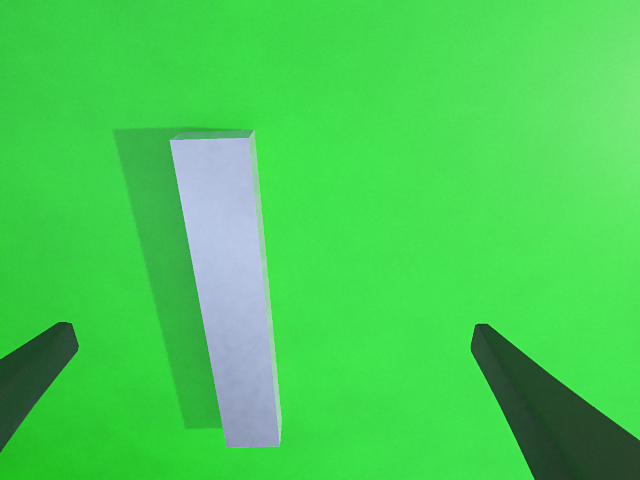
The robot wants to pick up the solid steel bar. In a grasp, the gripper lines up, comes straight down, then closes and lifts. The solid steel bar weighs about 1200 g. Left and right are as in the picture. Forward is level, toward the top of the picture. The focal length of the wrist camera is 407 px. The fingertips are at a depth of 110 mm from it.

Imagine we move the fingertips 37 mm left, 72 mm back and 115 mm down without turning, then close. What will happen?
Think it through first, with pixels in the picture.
Open fingertips: (146, 307) and (324, 308)
Their height above the table: 7 mm
Way in: clear.
The fingers overlap it by 13 mm from their tips.
Width at the pads: 36 mm
Once gripped, the pads press on it head-on.
Weight: about 1200 g
Center of mass: (238, 312), 2 mm horizontally from the middle of where it's gripped
The pads can hold that.
Answer: It's held firmly, and lifts cleanly.
